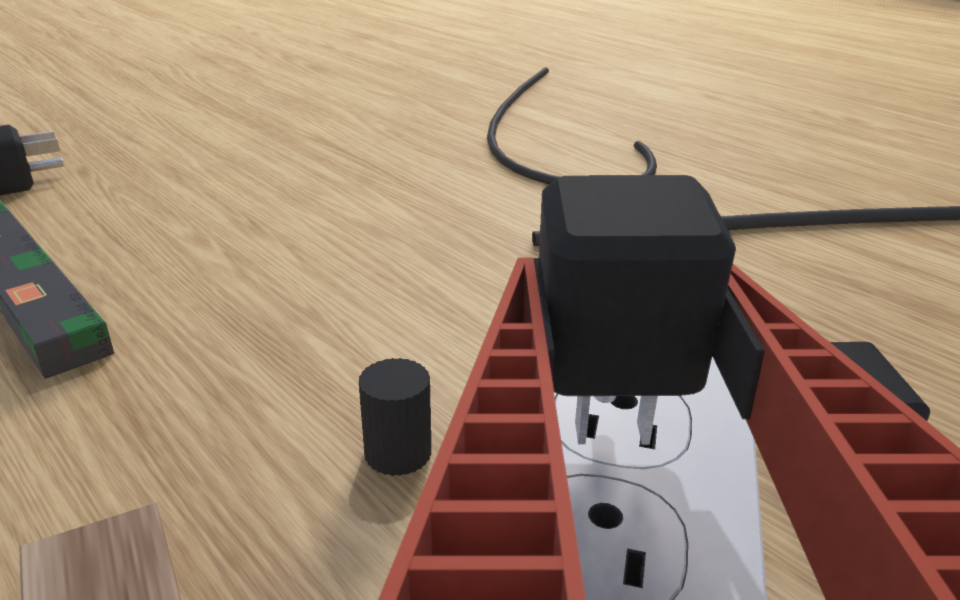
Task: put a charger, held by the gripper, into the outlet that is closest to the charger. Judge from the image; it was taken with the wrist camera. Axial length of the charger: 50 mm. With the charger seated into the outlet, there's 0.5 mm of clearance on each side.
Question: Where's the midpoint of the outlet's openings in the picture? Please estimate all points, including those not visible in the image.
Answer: (621, 416)

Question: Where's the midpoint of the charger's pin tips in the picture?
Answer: (608, 416)

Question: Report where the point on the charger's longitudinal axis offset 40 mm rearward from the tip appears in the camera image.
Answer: (628, 253)

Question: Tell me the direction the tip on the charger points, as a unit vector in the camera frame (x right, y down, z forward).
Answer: [0.00, 0.81, 0.59]

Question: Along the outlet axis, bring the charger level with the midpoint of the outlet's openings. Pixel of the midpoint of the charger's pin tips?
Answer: (604, 442)

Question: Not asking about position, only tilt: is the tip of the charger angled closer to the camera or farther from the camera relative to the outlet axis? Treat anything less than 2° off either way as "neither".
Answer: farther

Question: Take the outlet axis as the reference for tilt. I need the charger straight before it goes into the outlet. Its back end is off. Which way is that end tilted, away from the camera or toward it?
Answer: Toward the camera.

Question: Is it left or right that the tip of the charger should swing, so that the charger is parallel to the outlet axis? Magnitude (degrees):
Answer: 0.0°

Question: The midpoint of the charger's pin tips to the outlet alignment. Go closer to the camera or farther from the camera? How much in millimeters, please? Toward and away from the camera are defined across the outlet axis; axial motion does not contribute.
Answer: farther, 10 mm

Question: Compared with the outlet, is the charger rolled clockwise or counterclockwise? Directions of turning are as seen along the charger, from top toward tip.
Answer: counterclockwise

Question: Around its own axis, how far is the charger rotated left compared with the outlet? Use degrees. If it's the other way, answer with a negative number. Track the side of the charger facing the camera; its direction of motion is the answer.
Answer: -14.3
